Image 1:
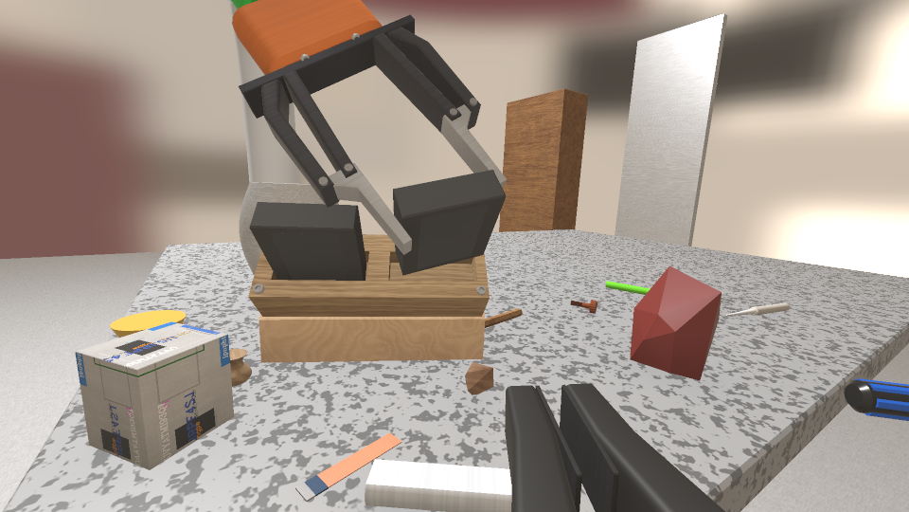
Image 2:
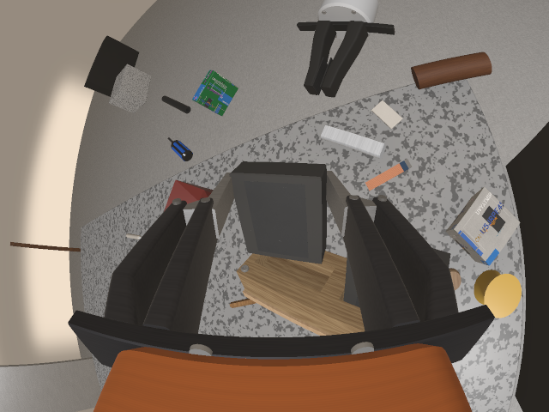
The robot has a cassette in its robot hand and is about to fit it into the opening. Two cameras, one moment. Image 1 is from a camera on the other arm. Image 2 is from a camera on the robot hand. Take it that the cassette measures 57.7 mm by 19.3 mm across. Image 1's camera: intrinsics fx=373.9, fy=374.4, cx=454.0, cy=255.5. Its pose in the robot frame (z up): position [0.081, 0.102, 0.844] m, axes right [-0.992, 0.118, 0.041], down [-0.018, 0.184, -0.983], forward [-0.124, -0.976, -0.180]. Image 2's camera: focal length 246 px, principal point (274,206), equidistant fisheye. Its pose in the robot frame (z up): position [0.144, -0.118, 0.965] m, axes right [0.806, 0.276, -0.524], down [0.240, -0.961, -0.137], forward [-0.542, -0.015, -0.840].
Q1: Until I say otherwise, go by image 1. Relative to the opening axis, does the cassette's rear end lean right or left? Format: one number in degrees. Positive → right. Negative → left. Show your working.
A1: Leading end at (439,253)
50 mm back along its center line: (447,211)
If it were straight, that would be at (446,205)
The difference has a component of 1.3 px right
At about 1.73 px/mm, that's 1.3 / 1.73 = 0.8 mm
Its rear end leans asin(0.8 / 50) = 1° that way, so its leading end points left
So: 1
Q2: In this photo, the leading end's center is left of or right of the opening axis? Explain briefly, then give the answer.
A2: Leading end at (439,253), opening at (433,266)
Gap along the axis ≈ 16.7 mm
Pushed straight in, it lands at (437,266)
Its miss has a component of 4.4 px right
Scale that way ≈ 1.38 px/mm
Offset = 4.4 / 1.38 = 3.2 mm
So: right
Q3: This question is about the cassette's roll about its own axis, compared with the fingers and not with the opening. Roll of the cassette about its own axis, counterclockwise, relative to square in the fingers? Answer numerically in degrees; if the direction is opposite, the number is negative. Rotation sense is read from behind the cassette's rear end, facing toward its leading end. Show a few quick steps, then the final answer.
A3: Across its leading end, its midline runs from (400,263) to (477,244)
Square in the fingers, that would run from (405,274) to (470,234)
So it's rolled about 19° clockwise
So: -19
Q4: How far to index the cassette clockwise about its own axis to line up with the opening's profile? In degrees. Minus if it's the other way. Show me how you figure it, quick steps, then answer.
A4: Across its leading end, its midline runs from (400,263) to (477,244)
Matched to the opening, that would run from (398,252) to (479,254)
So it's rolled about 17° counterclockwise
So: 17
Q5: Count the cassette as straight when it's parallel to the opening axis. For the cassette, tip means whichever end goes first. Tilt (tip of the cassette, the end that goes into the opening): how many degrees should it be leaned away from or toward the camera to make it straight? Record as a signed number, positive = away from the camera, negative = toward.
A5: -6°
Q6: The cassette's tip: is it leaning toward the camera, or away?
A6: away
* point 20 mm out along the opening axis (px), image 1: (435,250)
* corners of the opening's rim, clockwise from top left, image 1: (390,251), (474,253), (477,281), (388,280)
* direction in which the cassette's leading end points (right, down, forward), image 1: [-0.12, 0.47, 0.87]
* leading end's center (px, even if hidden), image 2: (286,250)
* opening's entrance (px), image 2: (293,265)
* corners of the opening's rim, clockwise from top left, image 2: (270,243), (335,267), (320,291), (254,262)
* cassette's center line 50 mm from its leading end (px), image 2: (280,194)
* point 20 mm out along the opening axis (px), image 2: (290,248)
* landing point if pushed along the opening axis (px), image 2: (289,264)
